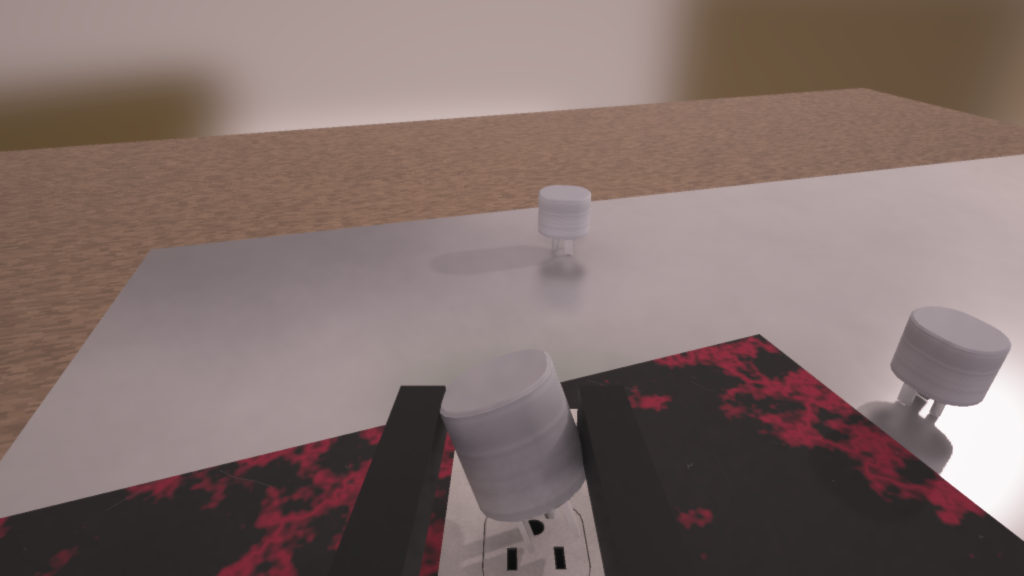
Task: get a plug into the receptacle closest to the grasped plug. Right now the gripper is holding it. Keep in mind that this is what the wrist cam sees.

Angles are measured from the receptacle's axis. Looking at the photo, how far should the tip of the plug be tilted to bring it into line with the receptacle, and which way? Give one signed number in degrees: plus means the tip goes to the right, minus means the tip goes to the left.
-20°
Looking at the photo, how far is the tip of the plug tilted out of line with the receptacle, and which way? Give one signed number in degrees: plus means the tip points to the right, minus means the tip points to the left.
20°
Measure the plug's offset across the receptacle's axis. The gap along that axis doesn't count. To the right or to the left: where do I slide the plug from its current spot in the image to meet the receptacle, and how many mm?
To the left, 5.2 mm
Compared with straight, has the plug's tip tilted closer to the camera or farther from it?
Closer to the camera.
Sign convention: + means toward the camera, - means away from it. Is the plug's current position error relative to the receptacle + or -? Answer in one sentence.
The error is -.
